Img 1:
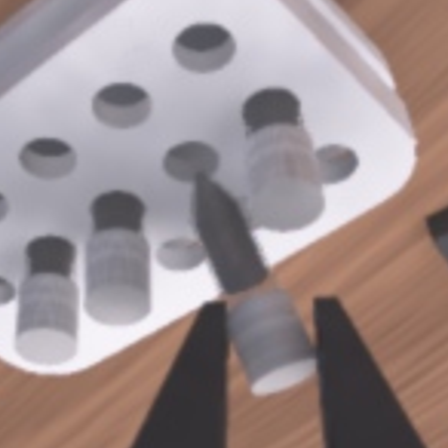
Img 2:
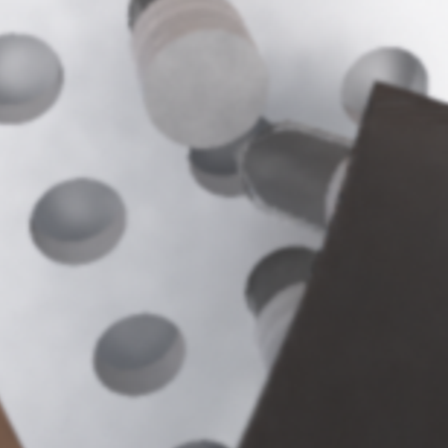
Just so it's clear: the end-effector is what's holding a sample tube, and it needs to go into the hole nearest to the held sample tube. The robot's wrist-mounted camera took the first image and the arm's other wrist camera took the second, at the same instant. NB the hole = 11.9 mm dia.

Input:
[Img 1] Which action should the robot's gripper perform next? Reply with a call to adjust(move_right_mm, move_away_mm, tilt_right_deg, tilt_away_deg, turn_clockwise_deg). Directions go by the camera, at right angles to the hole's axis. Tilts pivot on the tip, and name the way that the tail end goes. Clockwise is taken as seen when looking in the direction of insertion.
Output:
adjust(-1.3, -0.4, -16, -14, 0)

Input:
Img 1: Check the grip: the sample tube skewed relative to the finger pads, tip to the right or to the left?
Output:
Left
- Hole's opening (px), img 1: (191, 162)
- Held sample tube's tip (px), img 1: (198, 172)
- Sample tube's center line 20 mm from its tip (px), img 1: (233, 255)
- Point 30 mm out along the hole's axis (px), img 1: (199, 275)
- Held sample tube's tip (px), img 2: (244, 154)
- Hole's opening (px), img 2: (235, 154)
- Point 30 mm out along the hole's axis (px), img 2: (278, 262)
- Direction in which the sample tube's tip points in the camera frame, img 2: [-0.59, -0.03, 0.81]
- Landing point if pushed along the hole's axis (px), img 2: (240, 145)
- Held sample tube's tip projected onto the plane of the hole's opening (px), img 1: (197, 163)
